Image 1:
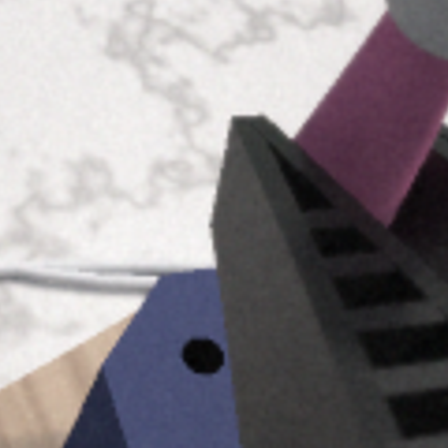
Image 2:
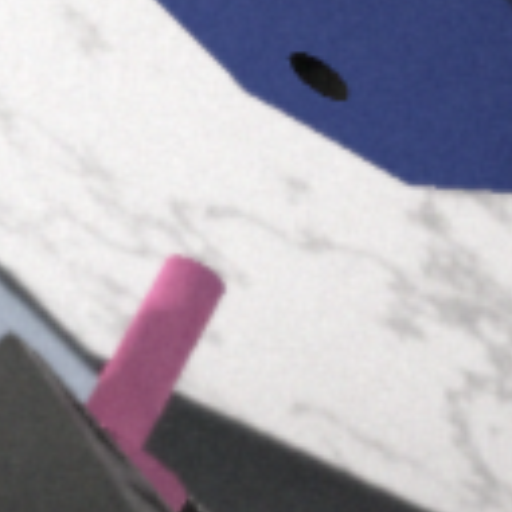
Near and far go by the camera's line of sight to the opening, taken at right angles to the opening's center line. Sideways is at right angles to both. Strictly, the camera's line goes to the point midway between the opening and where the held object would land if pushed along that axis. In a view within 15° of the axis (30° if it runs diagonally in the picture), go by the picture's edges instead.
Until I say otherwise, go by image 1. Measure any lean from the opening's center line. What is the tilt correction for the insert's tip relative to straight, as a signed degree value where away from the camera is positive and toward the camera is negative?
-8°
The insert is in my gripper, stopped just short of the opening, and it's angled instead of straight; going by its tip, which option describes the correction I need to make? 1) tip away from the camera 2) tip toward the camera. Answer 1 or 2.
2
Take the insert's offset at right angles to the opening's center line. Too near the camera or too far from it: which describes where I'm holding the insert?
Too near the camera.
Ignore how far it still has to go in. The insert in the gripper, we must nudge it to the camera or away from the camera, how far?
Away from the camera, 1.9 mm.
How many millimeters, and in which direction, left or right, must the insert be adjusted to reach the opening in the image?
2.8 mm, left
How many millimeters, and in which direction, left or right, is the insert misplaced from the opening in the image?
2.8 mm, right
